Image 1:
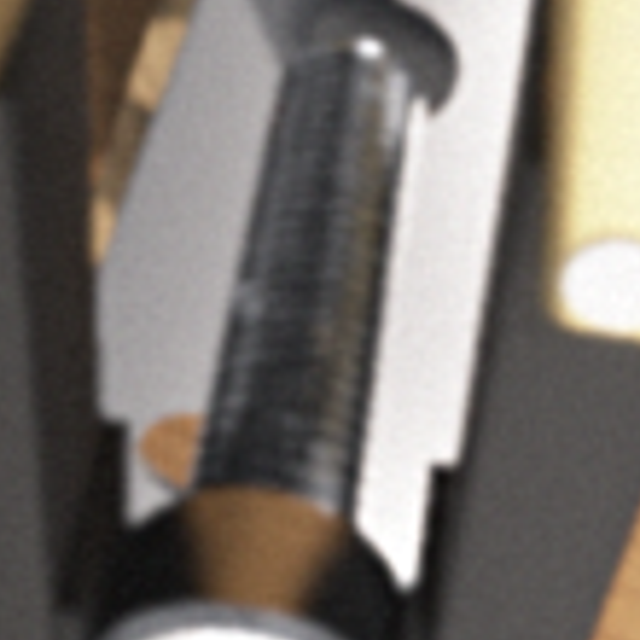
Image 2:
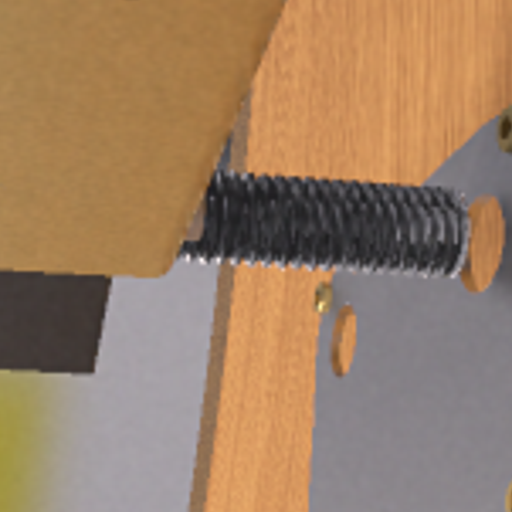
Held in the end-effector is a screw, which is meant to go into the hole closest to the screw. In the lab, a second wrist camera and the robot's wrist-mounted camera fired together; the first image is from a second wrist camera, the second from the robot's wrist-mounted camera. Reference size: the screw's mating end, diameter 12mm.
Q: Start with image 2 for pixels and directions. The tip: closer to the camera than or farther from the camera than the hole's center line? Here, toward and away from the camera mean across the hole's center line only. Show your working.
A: Image 2: tip at [452, 233], hole at [479, 243]
Image 1: tip at [350, 94], hole at [383, 63]
Let g be the gap along the axis, d the offset away from image 2's camera, and s the offset downward in image 2
s ≈ -0.7 mm
In image 2 it looks 3.7 mm out along the axis: 0.89 g + 0.45 d = 3.7
In image 1 it looks -1.9 mm across the axis (right is positive): -0.53 d + 0.85 s = -1.9
Solving: g = 2.9 mm, d = 2.5 mm
Answer: Farther

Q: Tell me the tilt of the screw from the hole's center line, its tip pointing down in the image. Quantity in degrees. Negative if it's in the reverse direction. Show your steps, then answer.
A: Tip at [452, 233]
30 mm back along its center line: [228, 218]
If it were straight, that would be at [230, 200]
The difference has a component of 18.0 px down in the image
At about 8.21 px/mm, that's 18.0 / 8.21 = 2.2 mm
Its rear end leans asin(2.2 / 30) = 4° that way, so its tip points up in the image
Answer: -4
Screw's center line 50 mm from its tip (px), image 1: [263, 568]
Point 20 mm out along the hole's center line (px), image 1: [345, 206]
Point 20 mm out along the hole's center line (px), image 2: [335, 221]
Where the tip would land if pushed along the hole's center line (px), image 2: [471, 237]
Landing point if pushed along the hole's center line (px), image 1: [355, 76]

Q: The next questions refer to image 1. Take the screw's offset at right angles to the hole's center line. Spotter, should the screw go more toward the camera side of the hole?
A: Yes
